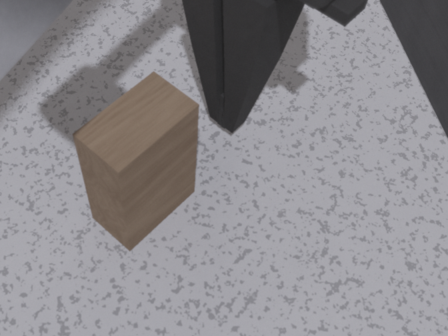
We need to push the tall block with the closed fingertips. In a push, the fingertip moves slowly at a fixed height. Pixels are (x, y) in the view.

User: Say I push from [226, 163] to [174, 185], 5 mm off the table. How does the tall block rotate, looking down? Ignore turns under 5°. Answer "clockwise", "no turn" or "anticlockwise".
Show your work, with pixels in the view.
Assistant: In the view, it goes mostly left.
The center of mass is at [141, 166]. Projected to the push's height, it's at [143, 198].
The push's line passes through the center of mass.
Pushing left, through the center of mass, slides it with almost no turn.
Answer: no turn
